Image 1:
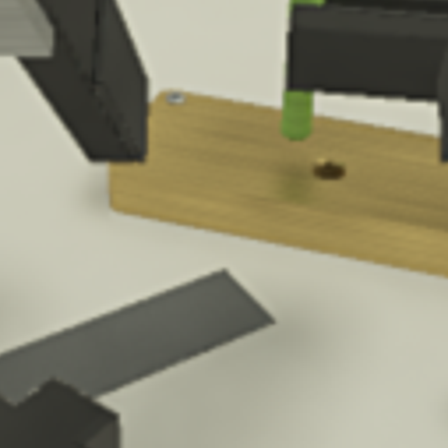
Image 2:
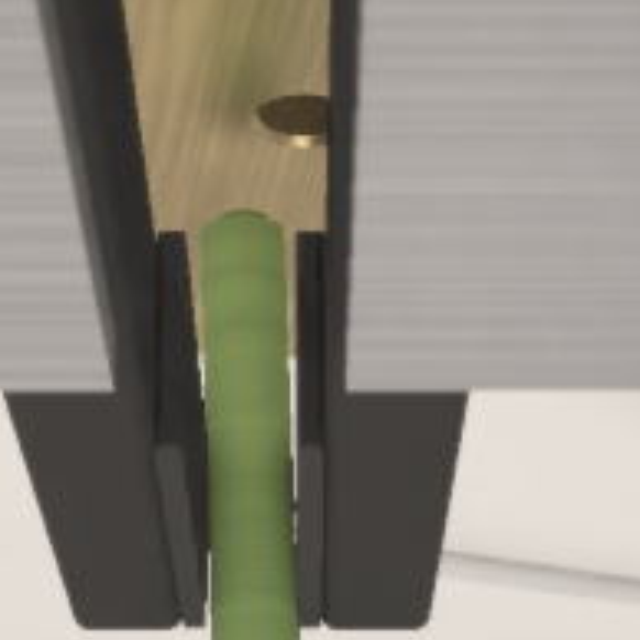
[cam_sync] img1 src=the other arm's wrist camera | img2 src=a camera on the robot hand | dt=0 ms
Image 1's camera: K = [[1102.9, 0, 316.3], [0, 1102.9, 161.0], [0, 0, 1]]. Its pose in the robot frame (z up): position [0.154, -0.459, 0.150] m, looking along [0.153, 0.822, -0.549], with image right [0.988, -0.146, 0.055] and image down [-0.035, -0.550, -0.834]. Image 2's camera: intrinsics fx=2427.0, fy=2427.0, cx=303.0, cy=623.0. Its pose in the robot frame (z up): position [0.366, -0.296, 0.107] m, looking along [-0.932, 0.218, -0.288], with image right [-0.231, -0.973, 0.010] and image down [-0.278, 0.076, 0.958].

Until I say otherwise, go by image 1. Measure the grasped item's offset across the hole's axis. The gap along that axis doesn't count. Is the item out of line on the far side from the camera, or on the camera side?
On the far side from the camera, 6 mm.
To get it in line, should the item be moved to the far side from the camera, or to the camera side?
To the camera side, 6 mm.
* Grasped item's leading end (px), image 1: (295, 135)
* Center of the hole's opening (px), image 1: (329, 169)
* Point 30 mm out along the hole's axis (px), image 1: (338, 50)
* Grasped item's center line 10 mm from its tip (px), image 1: (298, 98)
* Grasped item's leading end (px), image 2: (241, 222)
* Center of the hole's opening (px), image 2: (304, 121)
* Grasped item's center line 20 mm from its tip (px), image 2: (249, 445)
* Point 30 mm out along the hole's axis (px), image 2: (308, 470)
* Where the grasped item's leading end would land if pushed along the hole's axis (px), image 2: (241, 170)
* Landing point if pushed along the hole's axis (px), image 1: (294, 153)
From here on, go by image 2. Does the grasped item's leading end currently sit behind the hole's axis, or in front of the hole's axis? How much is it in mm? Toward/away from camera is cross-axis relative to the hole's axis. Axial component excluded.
8 mm behind
